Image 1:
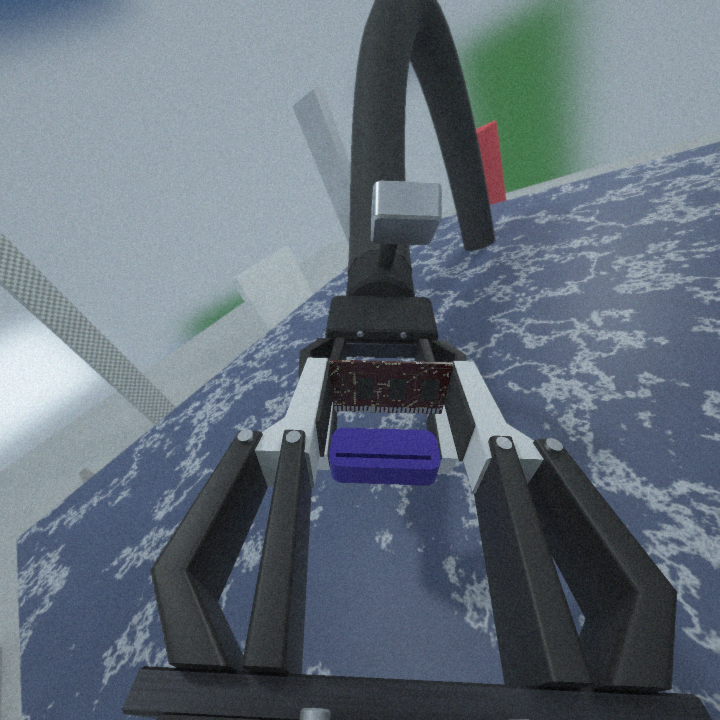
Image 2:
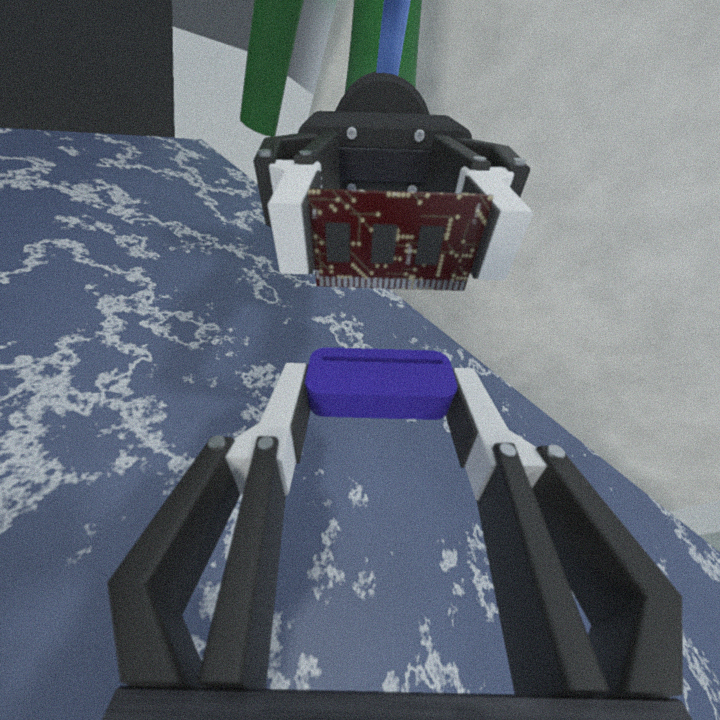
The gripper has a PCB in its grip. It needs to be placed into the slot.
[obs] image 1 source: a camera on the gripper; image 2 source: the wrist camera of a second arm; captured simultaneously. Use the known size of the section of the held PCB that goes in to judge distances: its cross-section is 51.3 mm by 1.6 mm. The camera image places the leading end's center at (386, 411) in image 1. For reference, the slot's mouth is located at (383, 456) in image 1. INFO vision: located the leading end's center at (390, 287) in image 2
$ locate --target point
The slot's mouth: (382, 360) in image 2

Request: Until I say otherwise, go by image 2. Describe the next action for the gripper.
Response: It's lined up and straight, so slide it straight in.
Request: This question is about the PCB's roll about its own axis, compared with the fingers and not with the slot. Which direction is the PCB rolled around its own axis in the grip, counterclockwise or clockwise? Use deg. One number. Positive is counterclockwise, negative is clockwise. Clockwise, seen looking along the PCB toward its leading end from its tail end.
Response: 0.0
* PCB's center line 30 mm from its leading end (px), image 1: (391, 362)
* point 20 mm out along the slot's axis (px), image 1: (385, 432)
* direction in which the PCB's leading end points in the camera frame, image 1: [0.00, 0.79, 0.61]
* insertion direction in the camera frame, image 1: [0.00, 0.79, 0.61]
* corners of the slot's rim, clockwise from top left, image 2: (322, 356), (442, 359), (443, 364), (321, 360)
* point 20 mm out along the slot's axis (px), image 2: (386, 323)
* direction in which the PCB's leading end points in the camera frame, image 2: [-0.03, 0.70, 0.71]
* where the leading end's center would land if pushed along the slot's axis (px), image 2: (382, 360)
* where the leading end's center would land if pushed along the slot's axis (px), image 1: (383, 456)
